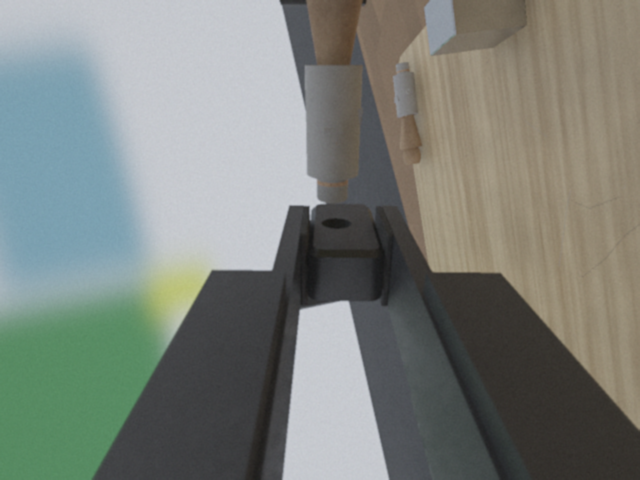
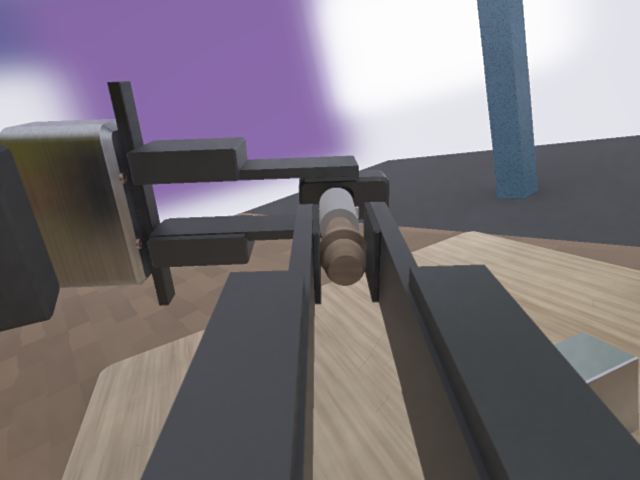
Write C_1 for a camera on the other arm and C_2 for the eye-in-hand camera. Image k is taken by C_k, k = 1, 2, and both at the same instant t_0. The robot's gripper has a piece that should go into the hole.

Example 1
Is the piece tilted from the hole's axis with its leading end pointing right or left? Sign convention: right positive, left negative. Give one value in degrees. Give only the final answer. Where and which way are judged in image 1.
0
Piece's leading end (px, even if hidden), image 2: [335, 199]

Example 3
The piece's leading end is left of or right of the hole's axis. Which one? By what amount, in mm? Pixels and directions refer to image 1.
Left, 2 mm

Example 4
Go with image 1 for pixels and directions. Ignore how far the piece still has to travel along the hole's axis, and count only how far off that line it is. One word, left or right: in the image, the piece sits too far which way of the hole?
left
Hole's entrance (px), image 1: [336, 223]
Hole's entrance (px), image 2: [344, 196]
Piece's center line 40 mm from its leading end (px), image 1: [333, 54]
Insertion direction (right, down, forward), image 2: [-0.02, -0.41, 0.91]
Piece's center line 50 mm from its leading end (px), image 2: [341, 239]
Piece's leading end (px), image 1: [332, 198]
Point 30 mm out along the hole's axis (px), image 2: [349, 216]
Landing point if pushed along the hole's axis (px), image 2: [334, 193]
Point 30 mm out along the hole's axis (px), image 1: [338, 129]
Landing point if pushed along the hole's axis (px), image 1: [331, 228]
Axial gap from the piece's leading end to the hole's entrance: 10 mm

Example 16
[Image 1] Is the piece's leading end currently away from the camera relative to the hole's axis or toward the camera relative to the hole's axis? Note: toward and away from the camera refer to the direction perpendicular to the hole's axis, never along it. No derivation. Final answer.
Toward

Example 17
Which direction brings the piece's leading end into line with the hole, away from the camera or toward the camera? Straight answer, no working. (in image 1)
Away

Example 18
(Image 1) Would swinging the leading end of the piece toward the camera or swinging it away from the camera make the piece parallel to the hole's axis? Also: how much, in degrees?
Toward, 1 deg

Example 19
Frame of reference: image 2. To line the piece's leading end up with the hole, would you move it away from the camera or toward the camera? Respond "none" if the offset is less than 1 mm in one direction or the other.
Away
